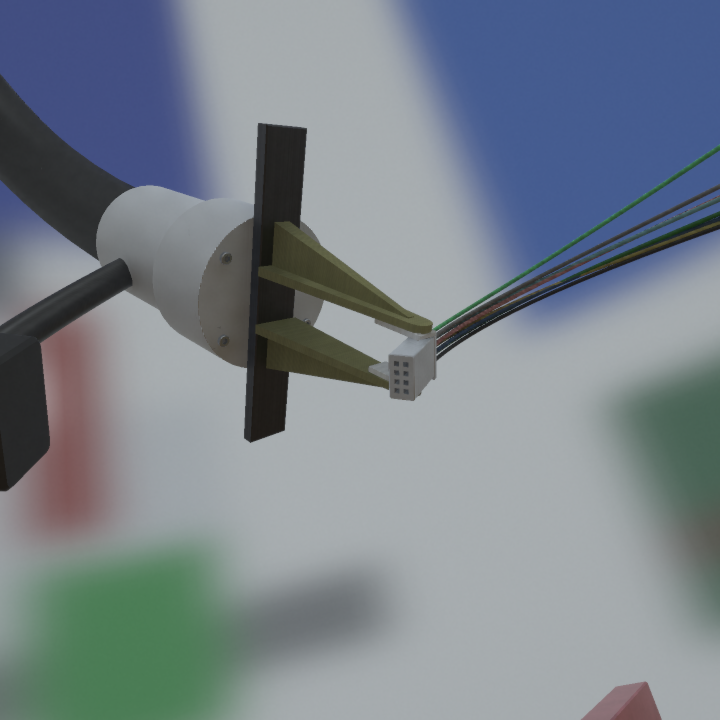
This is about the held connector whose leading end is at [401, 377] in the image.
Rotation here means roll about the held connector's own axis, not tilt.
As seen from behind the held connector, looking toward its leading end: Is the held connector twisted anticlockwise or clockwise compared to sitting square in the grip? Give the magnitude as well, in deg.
9 degrees clockwise
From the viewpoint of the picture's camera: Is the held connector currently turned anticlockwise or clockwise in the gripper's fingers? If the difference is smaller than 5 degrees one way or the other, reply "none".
Anticlockwise
